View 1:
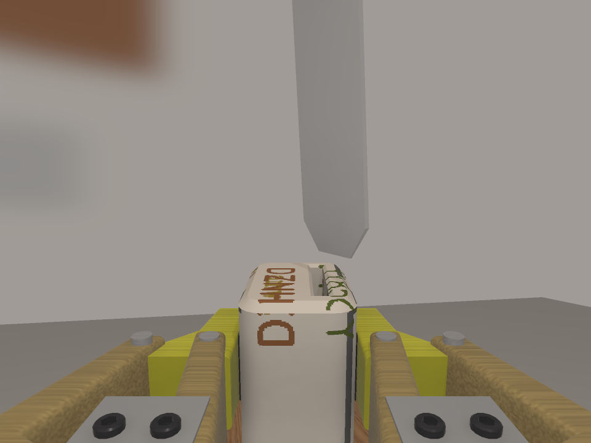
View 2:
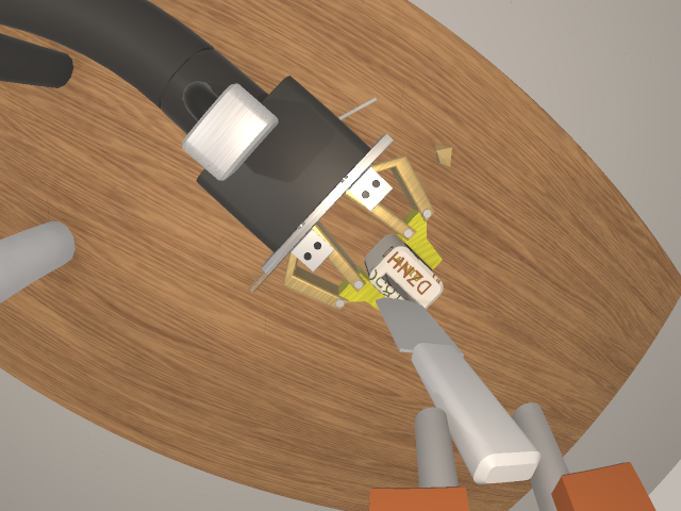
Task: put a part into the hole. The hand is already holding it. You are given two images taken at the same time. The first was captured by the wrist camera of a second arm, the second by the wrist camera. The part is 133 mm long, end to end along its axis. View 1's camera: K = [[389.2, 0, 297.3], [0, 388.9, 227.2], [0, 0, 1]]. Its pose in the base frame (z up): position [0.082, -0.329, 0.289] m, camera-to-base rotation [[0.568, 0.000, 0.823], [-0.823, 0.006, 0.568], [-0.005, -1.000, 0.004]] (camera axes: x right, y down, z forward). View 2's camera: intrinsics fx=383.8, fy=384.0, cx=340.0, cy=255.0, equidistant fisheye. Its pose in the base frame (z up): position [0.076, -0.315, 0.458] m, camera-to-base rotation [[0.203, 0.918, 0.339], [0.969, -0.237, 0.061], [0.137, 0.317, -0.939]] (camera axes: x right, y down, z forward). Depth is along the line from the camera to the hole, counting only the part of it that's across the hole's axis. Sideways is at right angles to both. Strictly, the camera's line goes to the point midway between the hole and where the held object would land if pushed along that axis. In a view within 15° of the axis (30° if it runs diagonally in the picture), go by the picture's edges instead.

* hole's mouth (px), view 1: (318, 277)
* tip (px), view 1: (334, 254)
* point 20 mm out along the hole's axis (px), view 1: (319, 202)
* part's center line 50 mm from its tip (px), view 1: (325, 49)
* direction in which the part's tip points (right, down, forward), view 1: [0.06, 0.99, 0.15]
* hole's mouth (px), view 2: (401, 292)
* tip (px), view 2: (396, 299)
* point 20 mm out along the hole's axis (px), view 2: (408, 304)
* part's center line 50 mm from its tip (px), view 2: (420, 335)
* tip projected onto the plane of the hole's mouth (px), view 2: (394, 295)
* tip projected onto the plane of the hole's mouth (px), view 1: (334, 279)
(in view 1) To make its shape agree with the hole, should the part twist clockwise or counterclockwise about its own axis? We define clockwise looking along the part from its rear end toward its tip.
clockwise
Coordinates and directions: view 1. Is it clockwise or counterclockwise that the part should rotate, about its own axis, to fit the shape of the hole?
clockwise
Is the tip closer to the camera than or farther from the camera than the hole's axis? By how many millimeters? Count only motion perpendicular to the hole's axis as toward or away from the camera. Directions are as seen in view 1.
closer, 1.5 mm
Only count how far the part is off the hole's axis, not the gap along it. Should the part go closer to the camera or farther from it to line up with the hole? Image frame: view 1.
Farther
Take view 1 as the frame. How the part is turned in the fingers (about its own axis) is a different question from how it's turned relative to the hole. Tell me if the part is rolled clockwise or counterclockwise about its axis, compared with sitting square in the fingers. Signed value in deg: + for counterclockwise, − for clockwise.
-9.5
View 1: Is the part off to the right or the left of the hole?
It's off to the right.
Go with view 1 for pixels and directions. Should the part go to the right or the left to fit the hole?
It should go to the left.
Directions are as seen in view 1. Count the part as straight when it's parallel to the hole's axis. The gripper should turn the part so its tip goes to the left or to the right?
So the tip goes to the left.
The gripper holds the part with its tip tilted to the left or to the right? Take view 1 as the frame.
The tip is tilted to the right.
